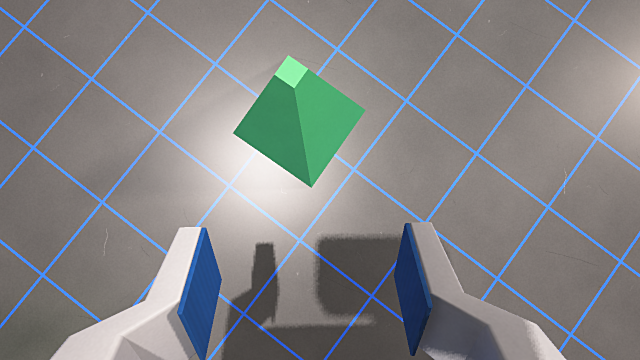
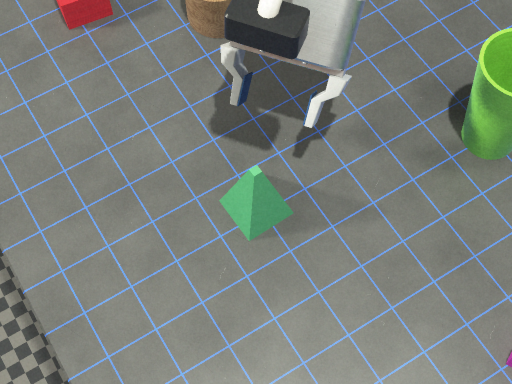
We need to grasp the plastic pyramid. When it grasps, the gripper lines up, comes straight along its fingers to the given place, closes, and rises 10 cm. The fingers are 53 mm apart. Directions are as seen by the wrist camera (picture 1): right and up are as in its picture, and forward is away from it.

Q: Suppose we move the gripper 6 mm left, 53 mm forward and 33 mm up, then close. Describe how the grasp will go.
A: It slips out as the fingers close.

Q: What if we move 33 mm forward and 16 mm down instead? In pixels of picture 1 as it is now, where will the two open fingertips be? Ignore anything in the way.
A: (239, 278) and (380, 274)

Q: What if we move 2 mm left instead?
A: (207, 254) and (390, 250)

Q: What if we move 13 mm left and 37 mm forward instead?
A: (209, 235) and (346, 232)

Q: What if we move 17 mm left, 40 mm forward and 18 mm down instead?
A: (199, 280) and (333, 277)

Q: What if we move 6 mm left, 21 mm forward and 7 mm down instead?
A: (216, 262) and (369, 258)

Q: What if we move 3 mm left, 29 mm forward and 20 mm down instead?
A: (230, 294) and (374, 290)
